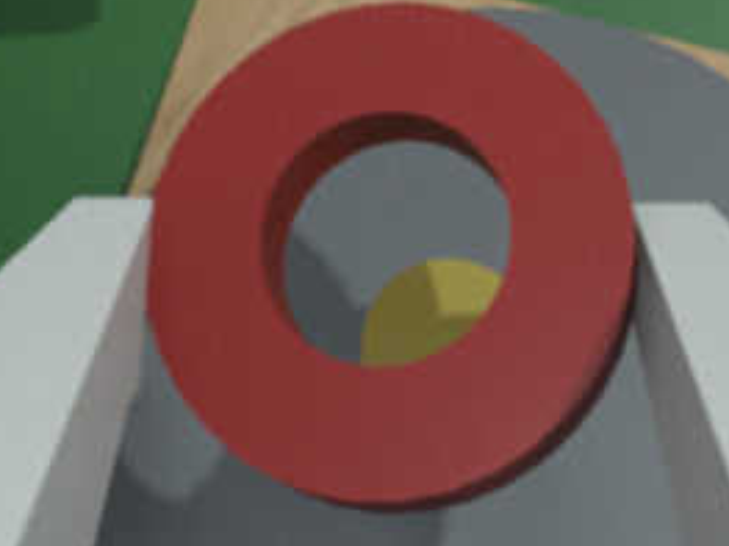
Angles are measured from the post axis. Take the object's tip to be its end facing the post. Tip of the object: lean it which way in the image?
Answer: Left
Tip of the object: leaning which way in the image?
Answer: Right
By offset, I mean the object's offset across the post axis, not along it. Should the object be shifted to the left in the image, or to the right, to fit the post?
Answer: It should be shifted to the right.
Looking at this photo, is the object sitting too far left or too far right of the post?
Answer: It's sitting too far left.
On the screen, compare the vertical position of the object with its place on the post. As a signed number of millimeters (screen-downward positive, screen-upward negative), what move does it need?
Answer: +2.1 mm
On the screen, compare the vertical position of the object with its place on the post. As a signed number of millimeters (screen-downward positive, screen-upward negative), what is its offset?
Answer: -2.1 mm
